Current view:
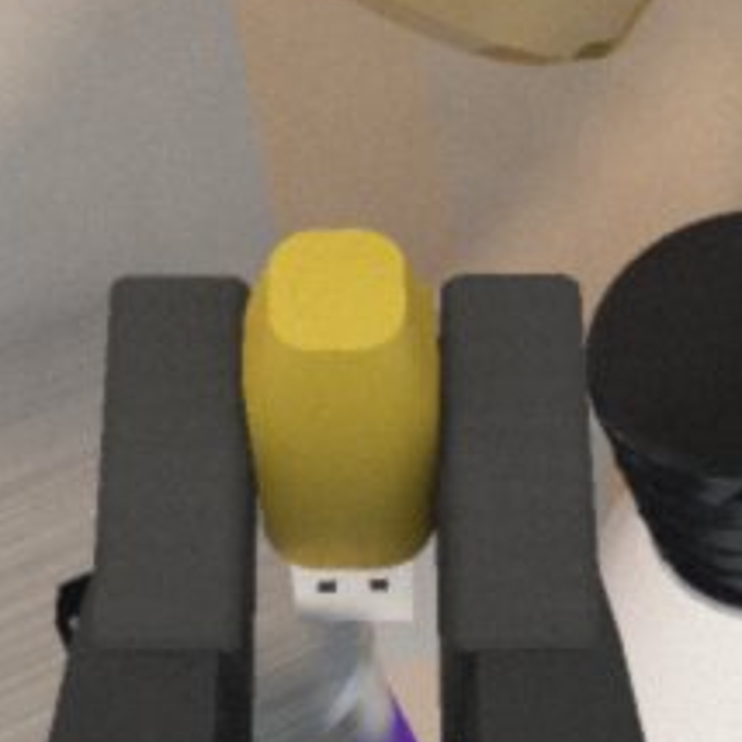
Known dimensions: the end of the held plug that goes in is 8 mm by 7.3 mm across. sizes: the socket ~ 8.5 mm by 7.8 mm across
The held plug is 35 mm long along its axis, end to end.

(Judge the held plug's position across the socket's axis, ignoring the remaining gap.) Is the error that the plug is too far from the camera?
No
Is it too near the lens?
Yes
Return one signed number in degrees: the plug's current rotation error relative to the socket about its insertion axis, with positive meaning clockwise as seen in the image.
23.6
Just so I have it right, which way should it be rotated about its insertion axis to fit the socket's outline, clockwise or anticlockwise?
Anticlockwise
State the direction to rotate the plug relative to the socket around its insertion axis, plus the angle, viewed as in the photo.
counterclockwise, 23.6°
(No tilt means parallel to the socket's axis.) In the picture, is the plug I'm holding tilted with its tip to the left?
Yes
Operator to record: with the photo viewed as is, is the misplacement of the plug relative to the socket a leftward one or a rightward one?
Rightward
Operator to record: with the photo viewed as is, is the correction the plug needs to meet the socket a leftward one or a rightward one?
Leftward
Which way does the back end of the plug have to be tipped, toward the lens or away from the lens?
Away from the lens
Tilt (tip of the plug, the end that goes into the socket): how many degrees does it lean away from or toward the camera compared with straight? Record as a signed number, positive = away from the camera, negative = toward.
8.6°
